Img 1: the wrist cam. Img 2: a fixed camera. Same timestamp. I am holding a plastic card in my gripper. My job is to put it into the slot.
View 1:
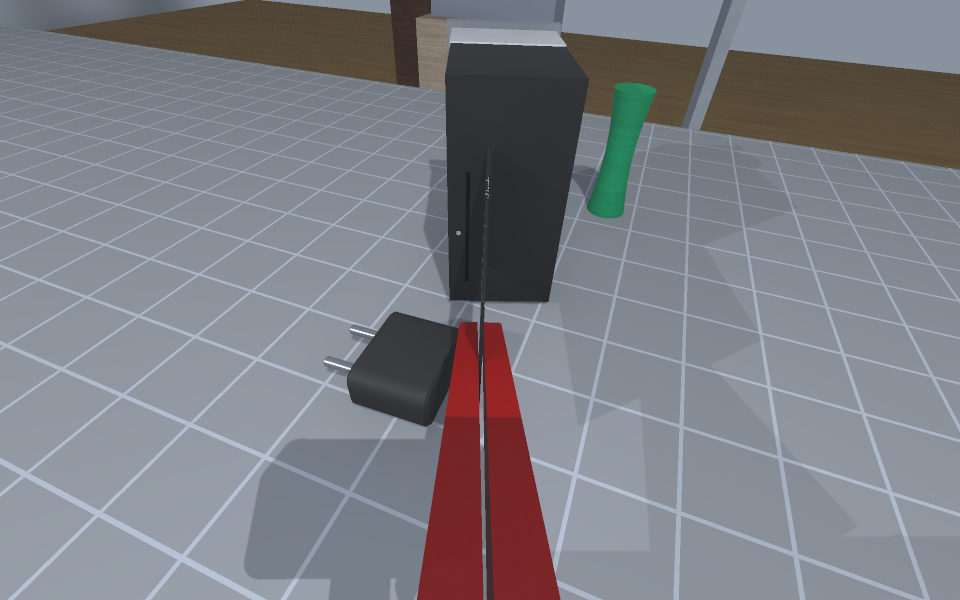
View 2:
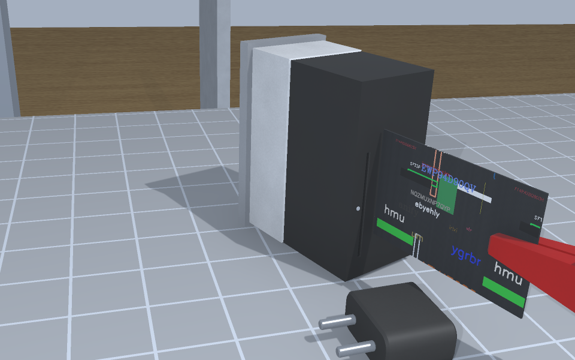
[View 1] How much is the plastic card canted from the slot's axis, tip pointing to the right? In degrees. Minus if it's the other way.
3
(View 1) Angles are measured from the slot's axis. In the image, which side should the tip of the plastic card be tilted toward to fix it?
Left
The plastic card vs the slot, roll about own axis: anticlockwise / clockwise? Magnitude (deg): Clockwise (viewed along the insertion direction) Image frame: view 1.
0°
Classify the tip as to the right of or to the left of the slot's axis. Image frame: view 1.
right
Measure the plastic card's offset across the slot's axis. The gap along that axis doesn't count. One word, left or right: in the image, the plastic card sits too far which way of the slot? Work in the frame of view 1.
right
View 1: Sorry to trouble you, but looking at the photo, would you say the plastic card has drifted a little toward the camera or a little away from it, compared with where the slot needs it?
toward
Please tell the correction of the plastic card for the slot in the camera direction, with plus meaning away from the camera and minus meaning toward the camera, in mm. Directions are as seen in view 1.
+11 mm
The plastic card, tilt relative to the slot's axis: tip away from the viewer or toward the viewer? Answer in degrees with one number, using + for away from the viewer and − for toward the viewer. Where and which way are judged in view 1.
0
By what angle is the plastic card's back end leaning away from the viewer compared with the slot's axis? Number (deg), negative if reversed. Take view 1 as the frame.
0
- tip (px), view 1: (485, 211)
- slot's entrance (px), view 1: (467, 232)
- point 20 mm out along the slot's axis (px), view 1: (467, 260)
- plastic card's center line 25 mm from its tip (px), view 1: (484, 246)
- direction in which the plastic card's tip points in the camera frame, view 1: [0.03, -0.66, 0.75]
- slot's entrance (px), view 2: (363, 206)
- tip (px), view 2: (378, 182)
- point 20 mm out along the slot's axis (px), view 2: (394, 221)
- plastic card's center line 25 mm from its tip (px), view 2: (416, 201)
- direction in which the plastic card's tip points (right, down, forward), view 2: [-0.59, -0.33, 0.74]
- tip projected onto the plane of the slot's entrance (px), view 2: (376, 181)
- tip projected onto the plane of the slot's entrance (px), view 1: (485, 210)
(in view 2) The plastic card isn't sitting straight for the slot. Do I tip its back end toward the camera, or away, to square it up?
Away
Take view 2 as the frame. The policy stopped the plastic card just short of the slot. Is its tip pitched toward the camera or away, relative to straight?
Its tip is pitched away from the camera.
